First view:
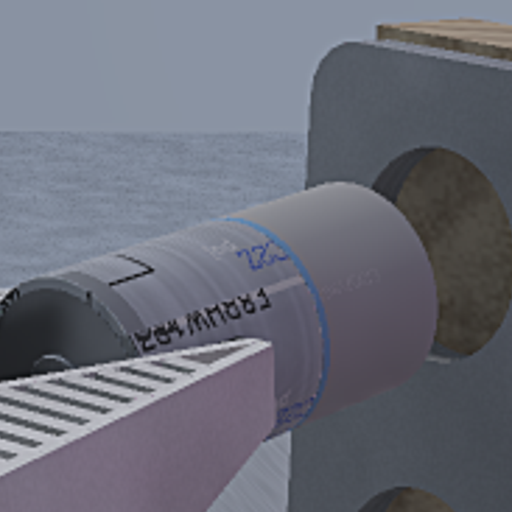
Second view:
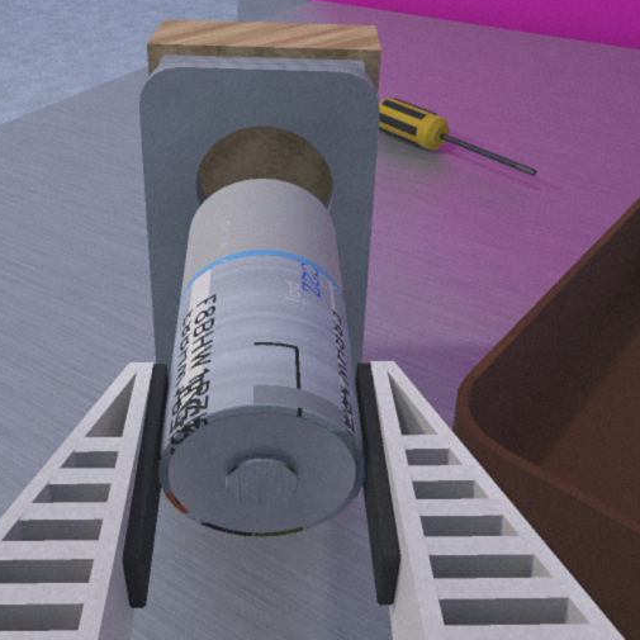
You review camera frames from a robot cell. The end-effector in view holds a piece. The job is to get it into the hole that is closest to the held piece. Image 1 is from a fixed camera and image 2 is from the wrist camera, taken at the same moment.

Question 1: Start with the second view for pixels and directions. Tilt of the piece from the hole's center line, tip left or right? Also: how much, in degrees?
5 deg left
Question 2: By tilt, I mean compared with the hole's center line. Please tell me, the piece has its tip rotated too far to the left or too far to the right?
Too far to the left.
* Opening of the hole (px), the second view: x=264, y=189
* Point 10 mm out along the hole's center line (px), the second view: x=261, y=209
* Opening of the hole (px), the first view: x=435, y=254
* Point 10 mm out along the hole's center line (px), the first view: x=391, y=261
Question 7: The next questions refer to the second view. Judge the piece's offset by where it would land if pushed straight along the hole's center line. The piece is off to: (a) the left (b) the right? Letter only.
b
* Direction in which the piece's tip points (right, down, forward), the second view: [-0.02, -0.51, 0.86]
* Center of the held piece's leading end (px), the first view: x=356, y=286
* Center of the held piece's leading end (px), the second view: x=262, y=238
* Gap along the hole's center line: 18.2 mm
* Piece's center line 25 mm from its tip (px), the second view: x=262, y=316
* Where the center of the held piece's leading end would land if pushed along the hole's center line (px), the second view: x=267, y=200
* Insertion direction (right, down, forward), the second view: [0.05, -0.41, 0.91]
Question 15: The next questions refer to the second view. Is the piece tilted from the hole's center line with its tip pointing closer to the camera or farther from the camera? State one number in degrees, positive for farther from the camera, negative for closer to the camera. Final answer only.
-6
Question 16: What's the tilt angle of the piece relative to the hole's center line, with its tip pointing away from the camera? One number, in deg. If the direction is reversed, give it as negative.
-6
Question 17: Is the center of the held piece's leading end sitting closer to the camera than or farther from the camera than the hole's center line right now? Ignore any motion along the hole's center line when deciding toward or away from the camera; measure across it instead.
Farther
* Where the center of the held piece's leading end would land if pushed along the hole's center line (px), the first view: x=437, y=273
